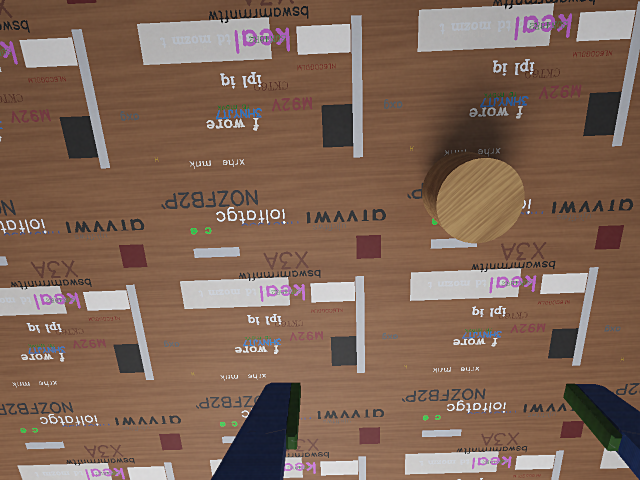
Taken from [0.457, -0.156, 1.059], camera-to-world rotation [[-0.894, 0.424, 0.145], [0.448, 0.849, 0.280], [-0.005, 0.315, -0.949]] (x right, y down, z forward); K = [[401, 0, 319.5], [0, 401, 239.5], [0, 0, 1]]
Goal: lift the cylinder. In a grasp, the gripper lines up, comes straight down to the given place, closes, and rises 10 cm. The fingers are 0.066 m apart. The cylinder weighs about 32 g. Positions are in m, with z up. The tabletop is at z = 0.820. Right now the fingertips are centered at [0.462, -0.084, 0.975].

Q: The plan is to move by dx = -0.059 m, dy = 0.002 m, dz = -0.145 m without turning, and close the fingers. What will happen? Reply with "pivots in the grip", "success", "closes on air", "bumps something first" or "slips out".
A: success

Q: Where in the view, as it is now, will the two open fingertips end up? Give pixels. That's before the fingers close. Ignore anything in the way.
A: [405, 184] and [520, 185]

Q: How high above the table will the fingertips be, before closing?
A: 0.010 m

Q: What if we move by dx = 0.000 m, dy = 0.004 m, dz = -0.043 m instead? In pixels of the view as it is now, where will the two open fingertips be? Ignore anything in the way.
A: [312, 316] and [497, 317]

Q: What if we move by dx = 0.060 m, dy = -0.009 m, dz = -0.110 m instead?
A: [203, 279] and [328, 279]
